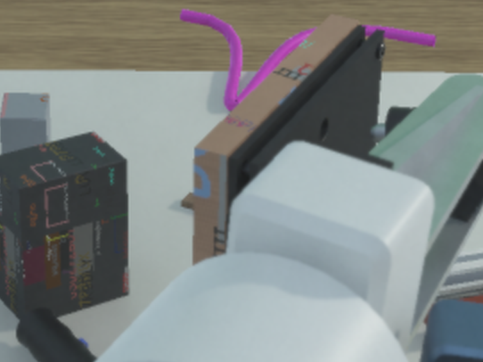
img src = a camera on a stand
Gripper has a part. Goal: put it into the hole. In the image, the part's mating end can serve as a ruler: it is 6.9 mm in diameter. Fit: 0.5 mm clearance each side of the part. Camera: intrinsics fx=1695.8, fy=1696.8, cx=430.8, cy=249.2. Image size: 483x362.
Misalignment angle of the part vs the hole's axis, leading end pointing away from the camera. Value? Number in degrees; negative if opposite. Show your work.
If it were straight, the part would be seen about 74° from end-on
It's seen about 70° from end-on
Its back end leans 74 - 70 = 4° closer to the camera, so its leading end points farther from the camera
Answer: 4
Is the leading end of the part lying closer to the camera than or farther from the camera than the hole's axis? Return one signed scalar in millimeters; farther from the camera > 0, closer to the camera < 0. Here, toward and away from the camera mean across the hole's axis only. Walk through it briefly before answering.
Leading end at [373, 134], hole at [324, 129]
Gap along the axis ≈ 18.5 mm
Pushed straight in, it lands at [321, 121]
Its miss has a component of 4.7 px closer to the camera
Scale that way ≈ 0.93 px/mm
Offset = 4.7 / 0.93 = 5.1 mm
Answer: -5.1
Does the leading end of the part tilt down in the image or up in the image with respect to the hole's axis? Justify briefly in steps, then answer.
Leading end at [373, 134]
10 mm back along its center line: [401, 133]
If it were straight, that would be at [401, 140]
The difference has a component of 7.6 px up in the image
At about 3.06 px/mm, that's 7.6 / 3.06 = 2.5 mm
Its back end leans asin(2.5 / 10) = 14° that way, so its leading end points down in the image
Answer: Down
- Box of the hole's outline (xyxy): [319, 118, 328, 140]
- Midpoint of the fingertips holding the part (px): [480, 123]
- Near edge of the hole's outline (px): [320, 128]
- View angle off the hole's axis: 72°
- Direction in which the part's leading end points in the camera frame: [-0.95, 0.01, 0.31]
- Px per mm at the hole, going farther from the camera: 0.9
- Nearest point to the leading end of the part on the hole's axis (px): [375, 141]
